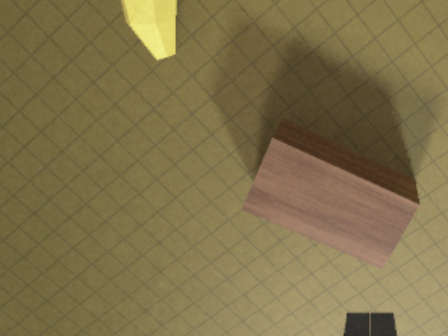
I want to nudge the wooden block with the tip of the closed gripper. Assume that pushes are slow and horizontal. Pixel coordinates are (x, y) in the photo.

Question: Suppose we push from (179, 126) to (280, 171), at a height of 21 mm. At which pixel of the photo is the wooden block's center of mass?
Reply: (332, 193)

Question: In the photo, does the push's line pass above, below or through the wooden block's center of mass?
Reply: Through it

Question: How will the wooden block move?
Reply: It slides along with almost no turn.
